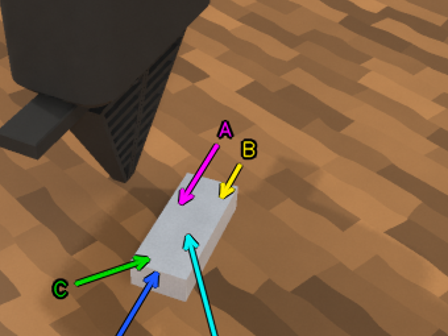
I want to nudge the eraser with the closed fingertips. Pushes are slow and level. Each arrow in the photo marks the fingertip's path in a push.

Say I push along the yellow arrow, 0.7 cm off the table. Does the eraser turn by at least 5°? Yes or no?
No
